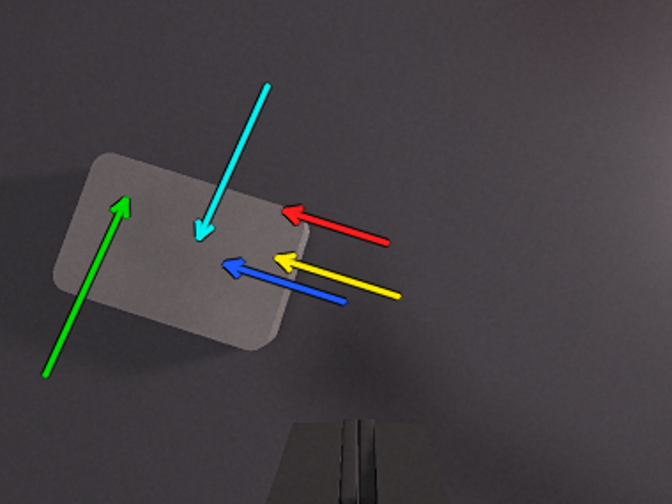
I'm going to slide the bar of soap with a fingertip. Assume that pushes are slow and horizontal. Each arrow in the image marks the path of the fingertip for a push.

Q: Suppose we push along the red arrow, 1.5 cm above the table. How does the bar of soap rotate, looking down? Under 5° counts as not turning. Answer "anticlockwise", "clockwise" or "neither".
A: anticlockwise

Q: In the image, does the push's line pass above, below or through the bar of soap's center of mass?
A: Above it

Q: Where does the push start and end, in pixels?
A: From (387, 243) to (285, 211)
